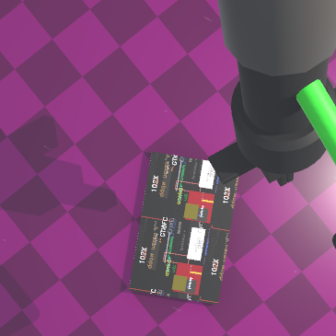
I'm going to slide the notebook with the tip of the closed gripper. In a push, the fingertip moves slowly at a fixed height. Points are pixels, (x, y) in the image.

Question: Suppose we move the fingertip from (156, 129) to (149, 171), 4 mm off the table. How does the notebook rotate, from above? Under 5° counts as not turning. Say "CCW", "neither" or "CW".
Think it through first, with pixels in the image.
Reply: In the image, it goes mostly down.
The center of mass is at (184, 227).
The push's line passes left of the center of mass.
Pushing down, left of the center of mass, turns it counterclockwise.
Answer: CCW
